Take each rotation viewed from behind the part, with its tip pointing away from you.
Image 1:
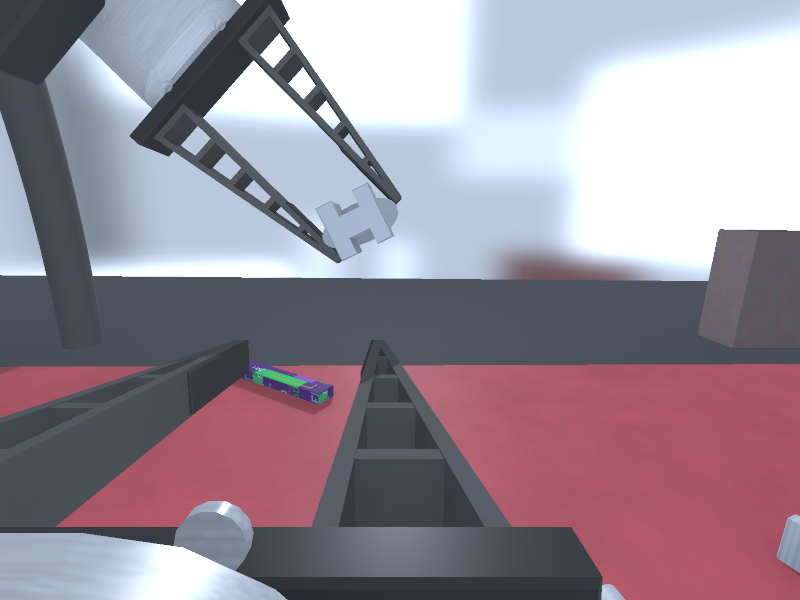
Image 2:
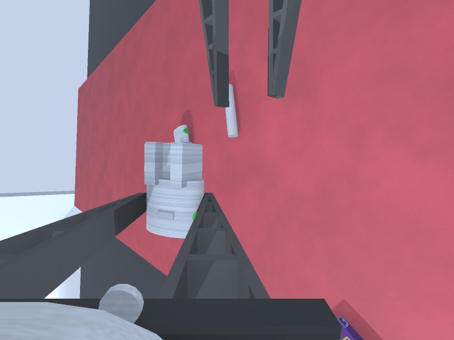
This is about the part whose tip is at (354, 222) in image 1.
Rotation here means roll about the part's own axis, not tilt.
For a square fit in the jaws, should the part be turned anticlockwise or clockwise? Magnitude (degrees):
Clockwise, 20°

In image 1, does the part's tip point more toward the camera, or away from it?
Toward

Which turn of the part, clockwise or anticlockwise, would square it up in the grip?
Clockwise
